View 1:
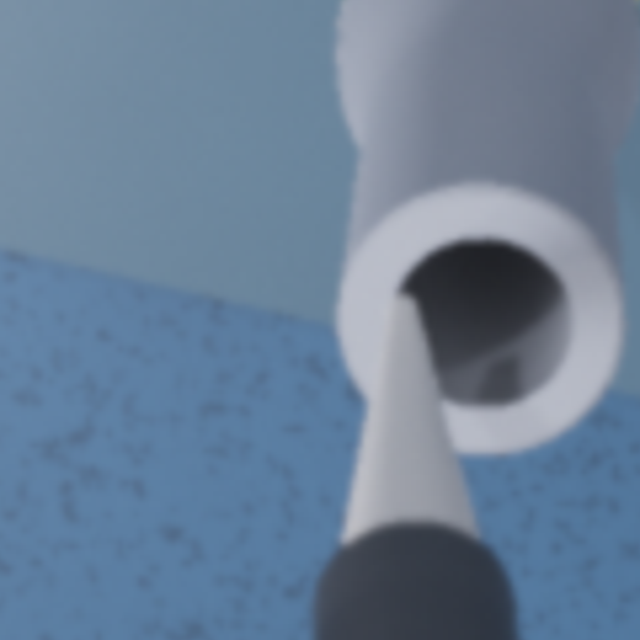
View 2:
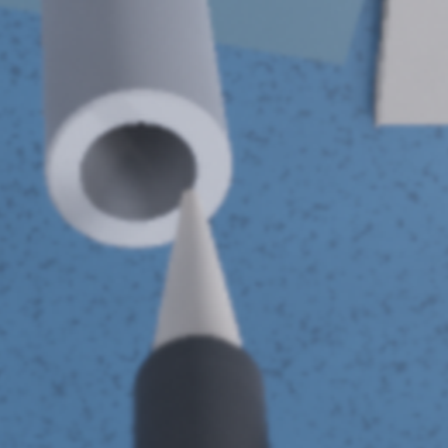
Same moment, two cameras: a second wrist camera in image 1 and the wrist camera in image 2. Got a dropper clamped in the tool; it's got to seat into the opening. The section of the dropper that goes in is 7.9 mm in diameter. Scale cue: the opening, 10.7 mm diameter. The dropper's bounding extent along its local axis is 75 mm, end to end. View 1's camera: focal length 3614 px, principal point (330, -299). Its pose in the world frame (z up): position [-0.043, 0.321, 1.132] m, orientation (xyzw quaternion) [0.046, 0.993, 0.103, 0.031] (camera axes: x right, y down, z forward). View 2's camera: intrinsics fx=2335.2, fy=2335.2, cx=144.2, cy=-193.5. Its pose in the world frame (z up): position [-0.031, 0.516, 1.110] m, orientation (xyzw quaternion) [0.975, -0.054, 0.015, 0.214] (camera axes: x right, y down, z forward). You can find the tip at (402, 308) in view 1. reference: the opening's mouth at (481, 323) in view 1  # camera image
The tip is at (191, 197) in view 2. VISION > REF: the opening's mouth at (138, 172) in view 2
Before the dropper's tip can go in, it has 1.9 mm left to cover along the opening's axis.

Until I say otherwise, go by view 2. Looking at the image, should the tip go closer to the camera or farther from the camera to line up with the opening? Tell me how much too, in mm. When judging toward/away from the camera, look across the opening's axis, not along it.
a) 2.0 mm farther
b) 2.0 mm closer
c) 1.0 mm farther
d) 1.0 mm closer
b
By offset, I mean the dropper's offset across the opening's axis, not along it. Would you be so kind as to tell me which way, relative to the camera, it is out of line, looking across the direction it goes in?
Away from the camera
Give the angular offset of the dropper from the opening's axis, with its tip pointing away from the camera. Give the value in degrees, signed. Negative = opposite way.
6.6
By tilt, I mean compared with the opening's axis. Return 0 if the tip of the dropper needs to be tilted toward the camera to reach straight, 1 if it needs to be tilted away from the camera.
0
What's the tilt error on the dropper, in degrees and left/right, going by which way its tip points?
2.4° right
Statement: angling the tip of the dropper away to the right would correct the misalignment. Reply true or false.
false
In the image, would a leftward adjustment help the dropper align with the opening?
Yes
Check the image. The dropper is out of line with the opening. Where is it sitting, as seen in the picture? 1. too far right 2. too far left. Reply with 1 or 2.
1
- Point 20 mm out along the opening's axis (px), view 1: (477, 466)
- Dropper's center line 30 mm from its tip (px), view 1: (413, 596)
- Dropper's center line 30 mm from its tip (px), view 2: (198, 383)
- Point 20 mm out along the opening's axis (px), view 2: (150, 309)
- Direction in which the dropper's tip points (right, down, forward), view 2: [0.00, -0.31, 0.95]
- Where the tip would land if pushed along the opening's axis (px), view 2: (189, 185)
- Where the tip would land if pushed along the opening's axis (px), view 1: (403, 295)
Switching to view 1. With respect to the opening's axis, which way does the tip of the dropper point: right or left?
Left
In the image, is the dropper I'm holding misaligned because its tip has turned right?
No
